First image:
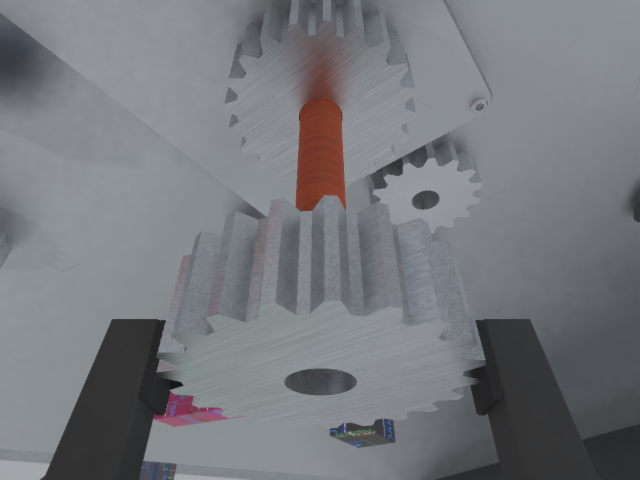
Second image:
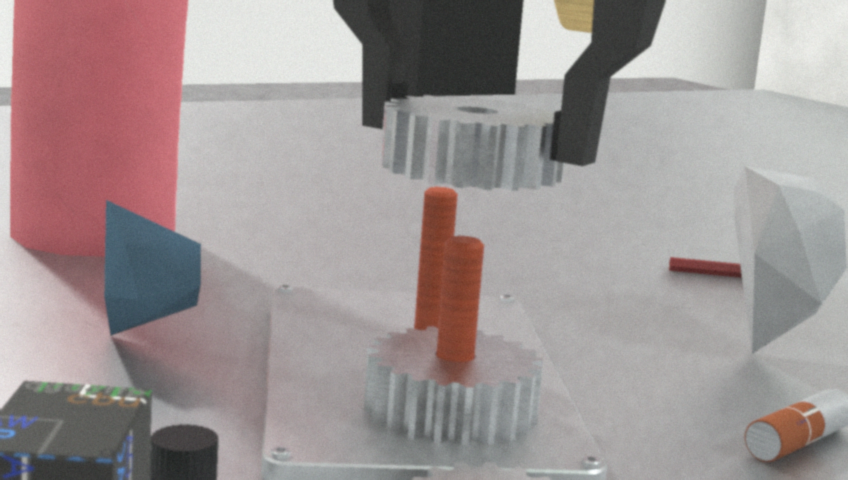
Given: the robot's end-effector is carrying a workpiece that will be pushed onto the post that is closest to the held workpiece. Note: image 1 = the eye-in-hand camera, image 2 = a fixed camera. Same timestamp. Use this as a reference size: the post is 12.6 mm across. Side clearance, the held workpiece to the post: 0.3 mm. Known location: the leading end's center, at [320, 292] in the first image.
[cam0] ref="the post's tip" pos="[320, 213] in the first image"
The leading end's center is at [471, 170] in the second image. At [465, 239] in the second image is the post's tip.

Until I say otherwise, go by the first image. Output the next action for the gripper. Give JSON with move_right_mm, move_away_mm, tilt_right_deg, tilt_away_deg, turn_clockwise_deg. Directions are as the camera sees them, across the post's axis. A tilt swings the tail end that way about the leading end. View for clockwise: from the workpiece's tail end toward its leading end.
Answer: {"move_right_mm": 0.0, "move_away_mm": 0.2, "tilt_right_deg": 0, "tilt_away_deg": 1, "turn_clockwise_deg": 0}

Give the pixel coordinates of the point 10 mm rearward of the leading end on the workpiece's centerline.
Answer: [320, 335]

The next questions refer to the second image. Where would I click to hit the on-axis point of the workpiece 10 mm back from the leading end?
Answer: [474, 139]

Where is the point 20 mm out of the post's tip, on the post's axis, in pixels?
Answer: [470, 178]

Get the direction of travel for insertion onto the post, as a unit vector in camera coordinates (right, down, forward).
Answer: [-0.07, 0.96, 0.25]

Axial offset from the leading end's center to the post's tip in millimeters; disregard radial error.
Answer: 22.6 mm

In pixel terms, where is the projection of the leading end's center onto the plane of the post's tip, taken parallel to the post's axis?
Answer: [465, 239]

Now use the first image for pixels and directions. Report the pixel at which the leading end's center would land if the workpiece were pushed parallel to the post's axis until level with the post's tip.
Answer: [320, 213]

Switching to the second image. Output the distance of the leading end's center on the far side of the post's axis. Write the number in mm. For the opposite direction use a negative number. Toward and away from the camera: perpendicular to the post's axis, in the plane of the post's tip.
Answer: 0.2
